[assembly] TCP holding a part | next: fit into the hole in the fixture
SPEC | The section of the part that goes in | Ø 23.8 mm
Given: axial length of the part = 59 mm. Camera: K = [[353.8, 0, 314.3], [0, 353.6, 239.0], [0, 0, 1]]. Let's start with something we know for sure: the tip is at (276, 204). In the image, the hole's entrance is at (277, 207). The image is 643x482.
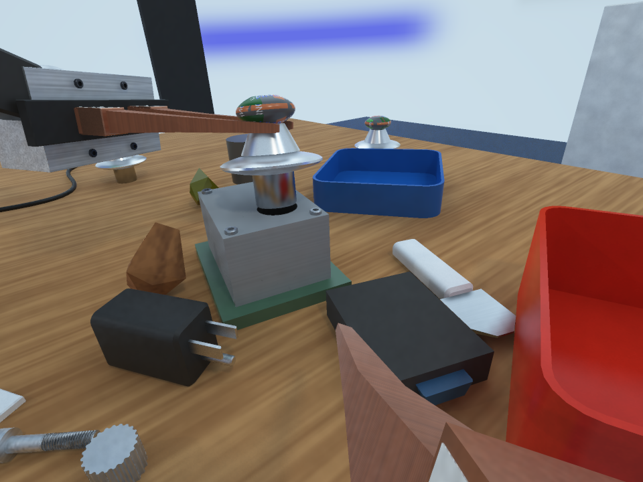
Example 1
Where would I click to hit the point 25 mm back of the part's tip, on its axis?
(271, 161)
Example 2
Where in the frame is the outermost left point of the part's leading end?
(257, 206)
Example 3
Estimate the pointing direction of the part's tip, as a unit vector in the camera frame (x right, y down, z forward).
[0.08, 0.95, 0.30]
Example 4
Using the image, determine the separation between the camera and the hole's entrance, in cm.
21.2 cm
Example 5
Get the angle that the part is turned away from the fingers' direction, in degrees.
83
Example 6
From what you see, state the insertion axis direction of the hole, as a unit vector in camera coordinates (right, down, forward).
[0.05, 0.89, 0.46]
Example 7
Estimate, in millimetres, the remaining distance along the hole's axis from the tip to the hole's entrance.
2 mm
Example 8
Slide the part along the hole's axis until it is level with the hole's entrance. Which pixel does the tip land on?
(277, 208)
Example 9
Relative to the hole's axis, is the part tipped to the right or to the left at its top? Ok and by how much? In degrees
1° left
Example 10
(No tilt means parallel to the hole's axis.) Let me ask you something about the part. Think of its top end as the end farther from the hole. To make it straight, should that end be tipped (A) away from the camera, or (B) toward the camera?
B
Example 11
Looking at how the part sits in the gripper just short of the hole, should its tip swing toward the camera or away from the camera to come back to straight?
Its tip should swing 10° away from the camera.
